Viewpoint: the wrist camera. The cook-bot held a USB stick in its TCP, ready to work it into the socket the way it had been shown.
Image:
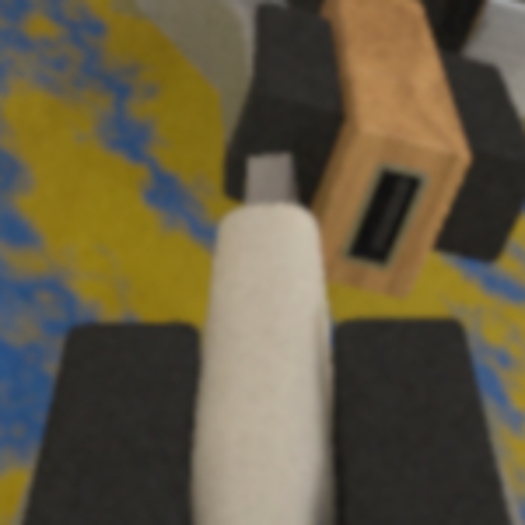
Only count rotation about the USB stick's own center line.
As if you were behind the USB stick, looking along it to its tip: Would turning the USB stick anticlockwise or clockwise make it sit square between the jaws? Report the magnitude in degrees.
Clockwise, 6.2°
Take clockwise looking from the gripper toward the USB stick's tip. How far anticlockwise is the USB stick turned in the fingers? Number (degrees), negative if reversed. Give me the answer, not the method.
6.2
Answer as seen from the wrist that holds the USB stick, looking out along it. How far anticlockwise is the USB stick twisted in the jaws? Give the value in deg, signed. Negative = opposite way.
6.2
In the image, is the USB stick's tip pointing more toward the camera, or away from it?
Away
